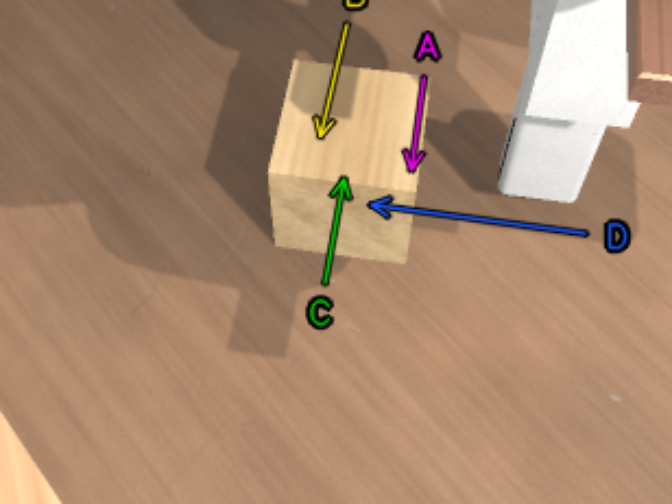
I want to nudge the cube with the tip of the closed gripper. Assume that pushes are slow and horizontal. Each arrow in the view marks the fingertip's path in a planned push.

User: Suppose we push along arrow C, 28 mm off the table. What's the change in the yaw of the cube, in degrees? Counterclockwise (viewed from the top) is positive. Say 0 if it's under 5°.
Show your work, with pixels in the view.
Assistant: The push goes from (325, 283) to (343, 179).
In the view, it goes mostly up.
The center of mass is at (350, 163). Projected to the push's height, it's at (351, 139).
The push's line passes through the center of mass.
Pushing up, through the center of mass, slides it with almost no turn.
Answer: 0
